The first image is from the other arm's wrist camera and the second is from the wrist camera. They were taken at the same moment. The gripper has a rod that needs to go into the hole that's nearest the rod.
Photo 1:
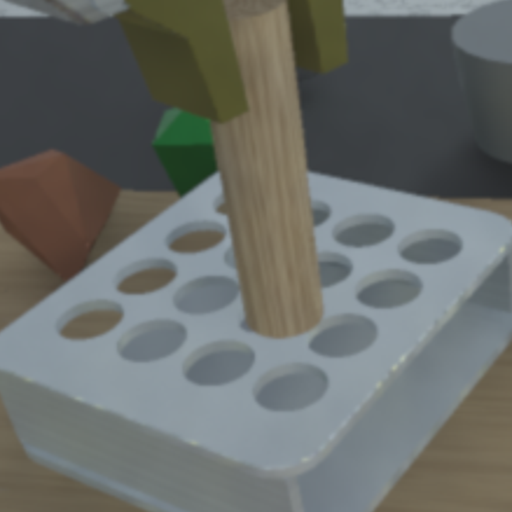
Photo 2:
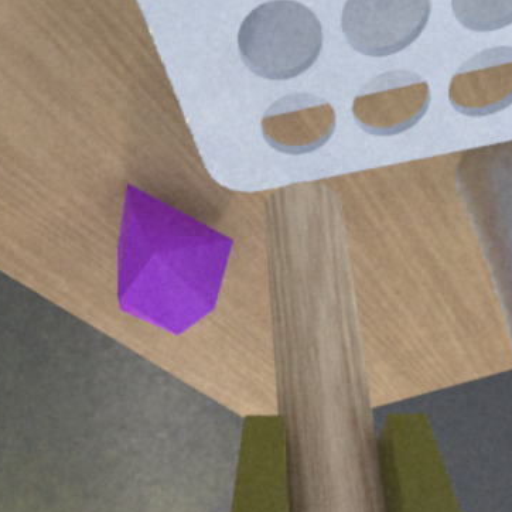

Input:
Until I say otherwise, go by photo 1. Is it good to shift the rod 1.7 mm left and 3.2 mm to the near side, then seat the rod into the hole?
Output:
No. That move goes the wrong way. Swing the rod's back end 2.2° left, pivoting on its tip. Move the rod 1.7 mm left and 3.2 mm to the far side. Then guide it straight in.
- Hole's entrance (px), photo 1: (290, 386)
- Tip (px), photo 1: (284, 314)
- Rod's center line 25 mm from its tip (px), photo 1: (268, 204)
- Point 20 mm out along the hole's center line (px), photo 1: (274, 309)
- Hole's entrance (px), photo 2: (298, 125)
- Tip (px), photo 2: (302, 208)
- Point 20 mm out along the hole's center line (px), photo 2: (305, 192)
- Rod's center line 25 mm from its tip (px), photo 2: (314, 314)
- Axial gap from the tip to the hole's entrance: 20.7 mm
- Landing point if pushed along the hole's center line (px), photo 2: (295, 138)
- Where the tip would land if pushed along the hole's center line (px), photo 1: (300, 394)
